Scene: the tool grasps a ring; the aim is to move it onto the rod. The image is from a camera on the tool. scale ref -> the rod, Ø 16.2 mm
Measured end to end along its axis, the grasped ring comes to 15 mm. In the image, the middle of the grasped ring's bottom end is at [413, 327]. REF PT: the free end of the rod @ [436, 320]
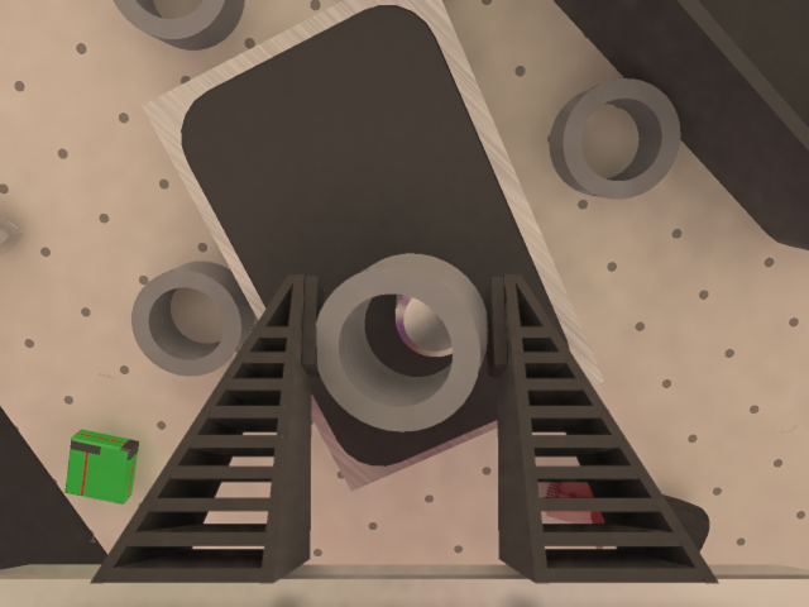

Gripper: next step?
Tilt the ring's rear end 13° to the right, pivoting on its leading end. Move the ring 0.0046 m to the right and 0.0012 m toward the bottom of the picture. Then push it straight on.
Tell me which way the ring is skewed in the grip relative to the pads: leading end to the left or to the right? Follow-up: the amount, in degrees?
right, 13°
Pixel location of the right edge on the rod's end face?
[469, 320]
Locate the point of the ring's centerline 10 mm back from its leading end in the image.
[401, 343]
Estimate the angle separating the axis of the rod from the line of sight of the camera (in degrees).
15°
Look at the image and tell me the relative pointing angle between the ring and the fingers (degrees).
61°
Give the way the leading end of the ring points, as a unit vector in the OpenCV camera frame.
[0.22, -0.21, 0.95]
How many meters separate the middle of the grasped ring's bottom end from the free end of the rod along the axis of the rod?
Can't tell exactly from nearly end-on: about 0.0080 to 0.0220 m. A look from the side would settle it.
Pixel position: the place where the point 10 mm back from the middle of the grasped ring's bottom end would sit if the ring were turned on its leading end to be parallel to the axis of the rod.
[414, 343]
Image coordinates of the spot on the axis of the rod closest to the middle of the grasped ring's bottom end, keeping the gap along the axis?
[439, 334]
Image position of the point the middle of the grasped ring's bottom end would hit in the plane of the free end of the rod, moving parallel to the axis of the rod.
[413, 314]
